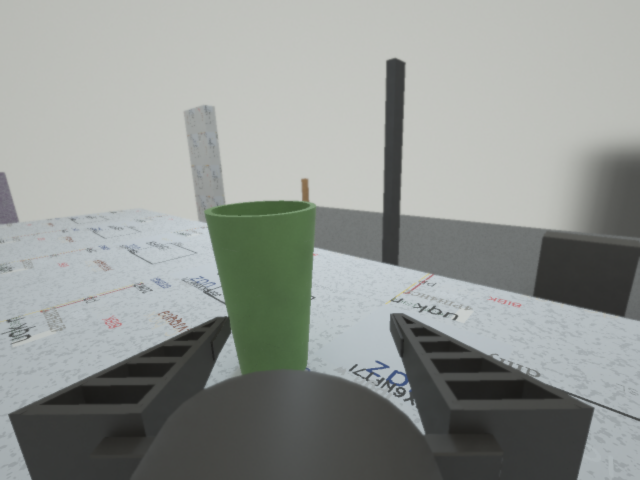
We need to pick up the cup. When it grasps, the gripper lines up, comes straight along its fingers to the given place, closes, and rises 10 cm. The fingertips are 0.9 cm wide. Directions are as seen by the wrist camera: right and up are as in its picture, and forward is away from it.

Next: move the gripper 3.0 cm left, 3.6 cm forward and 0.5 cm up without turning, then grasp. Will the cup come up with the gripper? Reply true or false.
true

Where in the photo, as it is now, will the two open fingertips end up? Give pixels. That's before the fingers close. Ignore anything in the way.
(199, 300) and (326, 297)

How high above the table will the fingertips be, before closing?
5.0 cm

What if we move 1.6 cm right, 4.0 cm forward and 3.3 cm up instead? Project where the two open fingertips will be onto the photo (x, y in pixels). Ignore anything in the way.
(274, 253) and (399, 249)

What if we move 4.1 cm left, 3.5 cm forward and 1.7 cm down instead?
(179, 335) and (307, 333)

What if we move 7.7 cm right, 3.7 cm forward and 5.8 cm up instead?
(373, 213) and (501, 209)

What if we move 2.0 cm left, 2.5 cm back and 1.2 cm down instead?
(163, 372) and (355, 369)
